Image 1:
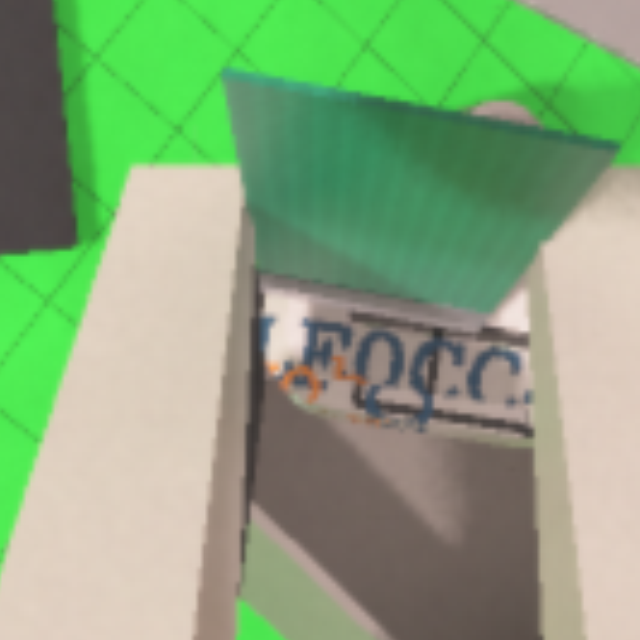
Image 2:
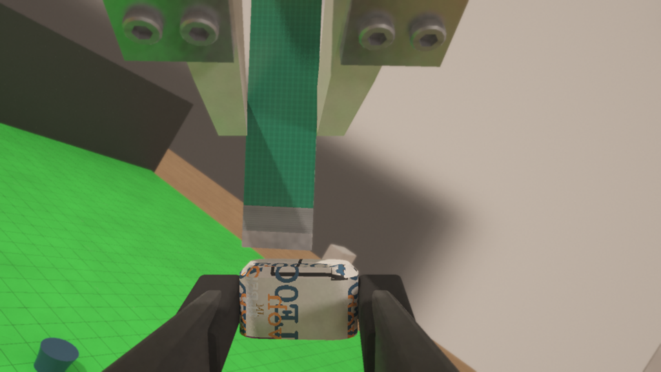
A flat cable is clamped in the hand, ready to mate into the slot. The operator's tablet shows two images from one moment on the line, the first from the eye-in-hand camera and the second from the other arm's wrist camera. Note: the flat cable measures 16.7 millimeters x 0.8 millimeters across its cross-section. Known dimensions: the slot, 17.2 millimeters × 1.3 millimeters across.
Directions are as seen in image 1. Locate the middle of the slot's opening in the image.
(457, 328)
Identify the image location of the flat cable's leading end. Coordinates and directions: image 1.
(370, 308)
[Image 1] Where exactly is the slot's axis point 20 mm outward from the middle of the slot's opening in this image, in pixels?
(471, 293)
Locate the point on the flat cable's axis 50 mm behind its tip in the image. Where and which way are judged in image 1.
(407, 163)
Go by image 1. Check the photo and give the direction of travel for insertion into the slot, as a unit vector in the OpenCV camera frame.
[-0.01, 0.20, 0.98]
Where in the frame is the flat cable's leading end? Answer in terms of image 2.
(276, 248)
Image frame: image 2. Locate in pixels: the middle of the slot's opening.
(305, 262)
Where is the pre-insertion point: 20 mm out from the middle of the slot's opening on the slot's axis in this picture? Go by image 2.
(305, 178)
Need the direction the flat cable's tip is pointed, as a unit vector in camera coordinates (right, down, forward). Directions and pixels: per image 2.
[-0.04, 1.00, 0.03]
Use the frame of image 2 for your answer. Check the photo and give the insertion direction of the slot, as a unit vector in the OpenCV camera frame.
[-0.01, 1.00, 0.04]
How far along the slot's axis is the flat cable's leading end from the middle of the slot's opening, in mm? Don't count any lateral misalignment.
3.3 mm
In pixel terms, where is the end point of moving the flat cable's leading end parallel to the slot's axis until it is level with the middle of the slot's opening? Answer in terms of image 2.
(276, 262)
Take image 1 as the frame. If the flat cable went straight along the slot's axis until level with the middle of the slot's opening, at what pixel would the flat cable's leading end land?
(370, 313)
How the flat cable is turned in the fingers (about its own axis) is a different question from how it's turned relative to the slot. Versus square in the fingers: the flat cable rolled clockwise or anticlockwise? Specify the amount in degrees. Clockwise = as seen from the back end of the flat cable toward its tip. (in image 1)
clockwise, 10°
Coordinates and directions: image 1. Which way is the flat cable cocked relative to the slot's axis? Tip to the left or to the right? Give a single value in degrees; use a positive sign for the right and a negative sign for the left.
-2
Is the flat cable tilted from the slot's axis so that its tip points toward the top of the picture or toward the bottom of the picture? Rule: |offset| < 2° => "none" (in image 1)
none
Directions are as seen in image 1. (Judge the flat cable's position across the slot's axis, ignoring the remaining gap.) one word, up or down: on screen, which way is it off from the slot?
up
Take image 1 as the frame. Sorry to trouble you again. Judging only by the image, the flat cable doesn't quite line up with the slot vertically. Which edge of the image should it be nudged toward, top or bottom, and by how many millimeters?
Bottom, 1.2 mm
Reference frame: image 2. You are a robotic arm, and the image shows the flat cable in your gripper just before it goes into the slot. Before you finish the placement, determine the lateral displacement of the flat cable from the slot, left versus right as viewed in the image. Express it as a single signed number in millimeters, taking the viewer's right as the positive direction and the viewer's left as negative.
-6.8 mm
